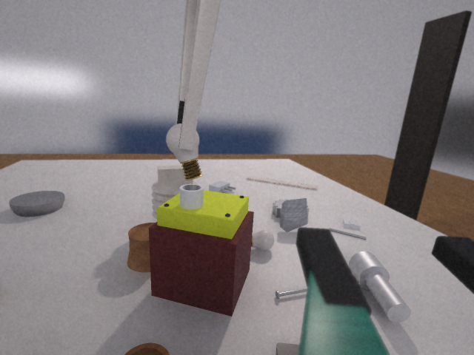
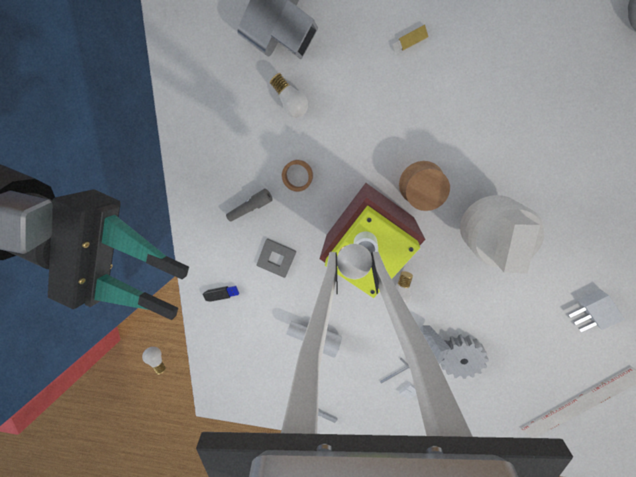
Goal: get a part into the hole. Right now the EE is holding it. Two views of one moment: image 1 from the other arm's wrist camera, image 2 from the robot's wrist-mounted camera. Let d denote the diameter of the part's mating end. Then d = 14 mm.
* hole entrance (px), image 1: [191, 187]
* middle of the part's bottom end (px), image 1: [194, 177]
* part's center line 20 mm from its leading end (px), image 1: [186, 151]
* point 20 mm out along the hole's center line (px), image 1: [192, 163]
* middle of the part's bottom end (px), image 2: [347, 254]
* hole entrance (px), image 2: [365, 249]
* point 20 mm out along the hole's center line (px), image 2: [365, 260]
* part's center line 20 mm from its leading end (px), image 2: [352, 258]
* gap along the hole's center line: 12 mm
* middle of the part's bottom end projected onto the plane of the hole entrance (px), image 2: [348, 247]
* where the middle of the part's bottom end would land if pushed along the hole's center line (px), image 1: [193, 193]
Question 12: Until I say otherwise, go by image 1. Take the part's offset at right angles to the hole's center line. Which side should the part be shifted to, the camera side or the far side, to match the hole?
The far side, 14 mm.
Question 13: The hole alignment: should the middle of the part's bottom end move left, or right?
left
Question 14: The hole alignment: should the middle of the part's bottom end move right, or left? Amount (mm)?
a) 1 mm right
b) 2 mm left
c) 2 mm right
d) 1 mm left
b
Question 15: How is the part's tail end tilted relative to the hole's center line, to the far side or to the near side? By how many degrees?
far side, 8.9 degrees
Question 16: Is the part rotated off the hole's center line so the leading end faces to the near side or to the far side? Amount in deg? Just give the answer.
near side, 8.9 degrees
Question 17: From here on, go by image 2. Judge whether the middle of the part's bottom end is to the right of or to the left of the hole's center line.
left
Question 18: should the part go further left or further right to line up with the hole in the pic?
further right
